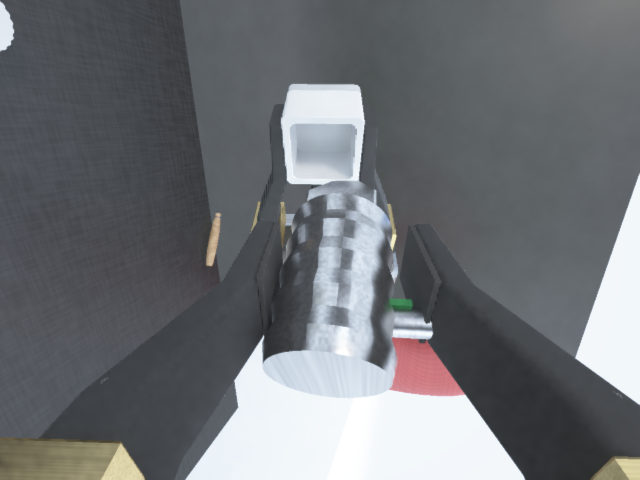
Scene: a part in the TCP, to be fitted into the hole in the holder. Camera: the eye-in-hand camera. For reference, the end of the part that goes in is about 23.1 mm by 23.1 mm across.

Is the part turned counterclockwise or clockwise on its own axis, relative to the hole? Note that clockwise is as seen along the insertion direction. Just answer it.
Counterclockwise
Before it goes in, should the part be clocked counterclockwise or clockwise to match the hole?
clockwise
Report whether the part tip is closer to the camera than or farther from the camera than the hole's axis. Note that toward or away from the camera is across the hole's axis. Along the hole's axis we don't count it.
Farther
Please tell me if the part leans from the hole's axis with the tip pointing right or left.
Right
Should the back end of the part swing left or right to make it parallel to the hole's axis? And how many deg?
Right, 5.1 degrees
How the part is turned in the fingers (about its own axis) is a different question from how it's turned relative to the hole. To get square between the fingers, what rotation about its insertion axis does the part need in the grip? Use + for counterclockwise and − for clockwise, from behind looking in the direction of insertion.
-6.1°
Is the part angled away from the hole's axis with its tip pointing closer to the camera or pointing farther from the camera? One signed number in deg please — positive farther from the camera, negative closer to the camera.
-1.1
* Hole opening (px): (322, 154)
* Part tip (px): (345, 191)
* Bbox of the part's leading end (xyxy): [331, 180, 359, 201]
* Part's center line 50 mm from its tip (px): (333, 308)
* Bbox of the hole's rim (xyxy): [288, 123, 356, 180]
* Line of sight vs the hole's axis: 32.6 degrees
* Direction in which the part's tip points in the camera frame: [0.11, -0.76, 0.64]
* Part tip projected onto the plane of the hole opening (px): (344, 160)
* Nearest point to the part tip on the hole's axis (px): (321, 184)
